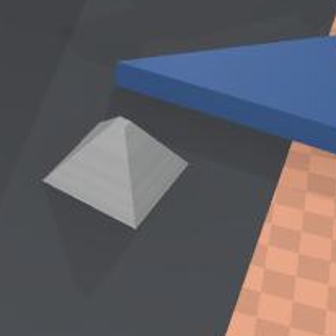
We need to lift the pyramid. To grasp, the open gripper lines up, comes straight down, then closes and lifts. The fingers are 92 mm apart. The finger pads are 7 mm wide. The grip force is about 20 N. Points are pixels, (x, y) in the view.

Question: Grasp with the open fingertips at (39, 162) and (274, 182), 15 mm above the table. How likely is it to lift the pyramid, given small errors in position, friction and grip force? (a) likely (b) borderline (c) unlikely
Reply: c
